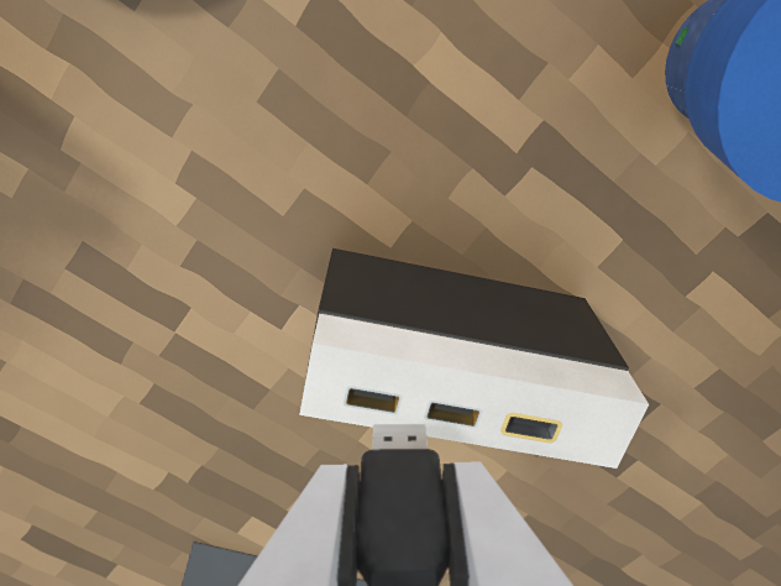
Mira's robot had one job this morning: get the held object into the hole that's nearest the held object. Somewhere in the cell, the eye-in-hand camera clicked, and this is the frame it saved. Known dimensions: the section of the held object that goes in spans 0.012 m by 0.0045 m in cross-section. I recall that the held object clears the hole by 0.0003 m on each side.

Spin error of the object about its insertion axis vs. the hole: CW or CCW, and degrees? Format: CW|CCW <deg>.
CCW 13
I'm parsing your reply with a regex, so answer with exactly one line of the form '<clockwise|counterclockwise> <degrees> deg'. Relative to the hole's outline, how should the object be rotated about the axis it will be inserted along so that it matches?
clockwise 13 deg
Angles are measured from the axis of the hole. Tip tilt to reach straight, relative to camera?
4° toward the camera.
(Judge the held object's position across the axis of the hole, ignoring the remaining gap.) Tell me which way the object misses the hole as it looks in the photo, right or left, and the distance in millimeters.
Right, 6.5 millimeters
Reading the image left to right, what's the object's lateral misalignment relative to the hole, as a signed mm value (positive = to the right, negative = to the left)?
+6.5 mm
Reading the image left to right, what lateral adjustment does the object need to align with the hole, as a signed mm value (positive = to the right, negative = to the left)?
-6.5 mm
